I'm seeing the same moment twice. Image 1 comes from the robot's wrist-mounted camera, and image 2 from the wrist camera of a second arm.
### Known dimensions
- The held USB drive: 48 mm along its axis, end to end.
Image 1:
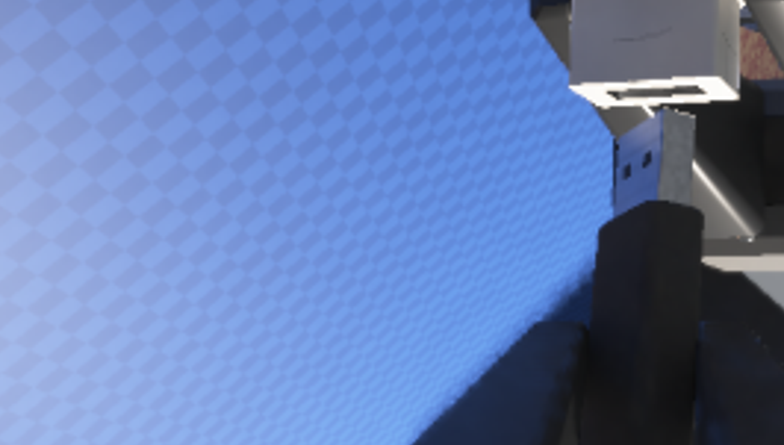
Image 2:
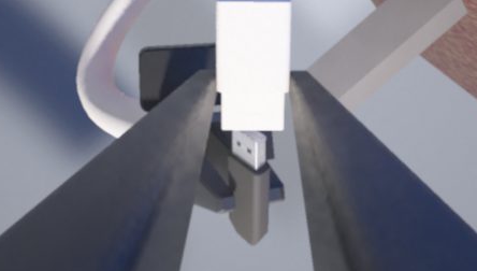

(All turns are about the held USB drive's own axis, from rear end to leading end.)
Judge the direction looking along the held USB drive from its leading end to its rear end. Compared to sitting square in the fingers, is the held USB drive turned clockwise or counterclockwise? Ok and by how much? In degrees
Counterclockwise, 28 degrees

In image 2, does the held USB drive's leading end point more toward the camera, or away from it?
Toward
